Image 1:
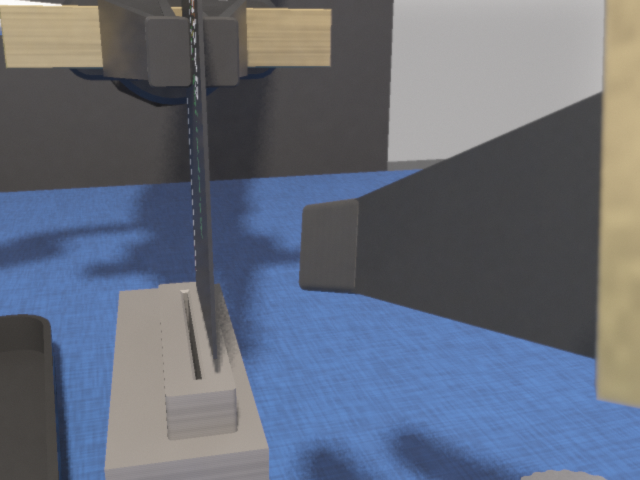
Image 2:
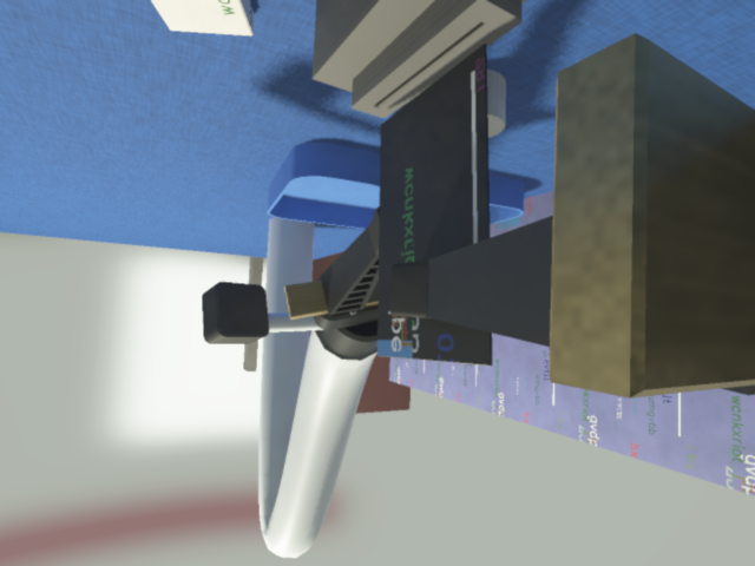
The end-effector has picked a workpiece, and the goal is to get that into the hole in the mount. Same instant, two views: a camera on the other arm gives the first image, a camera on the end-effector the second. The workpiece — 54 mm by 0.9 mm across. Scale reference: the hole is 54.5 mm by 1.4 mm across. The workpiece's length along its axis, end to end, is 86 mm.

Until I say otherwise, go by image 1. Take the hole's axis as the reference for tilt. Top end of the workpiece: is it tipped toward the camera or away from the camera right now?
away
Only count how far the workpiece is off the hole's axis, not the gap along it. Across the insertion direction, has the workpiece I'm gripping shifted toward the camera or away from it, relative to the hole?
It has shifted toward the camera.
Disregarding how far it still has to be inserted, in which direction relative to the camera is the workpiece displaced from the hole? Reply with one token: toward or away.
toward
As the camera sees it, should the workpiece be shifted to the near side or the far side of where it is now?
the far side
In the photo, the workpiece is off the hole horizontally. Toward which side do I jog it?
The left side
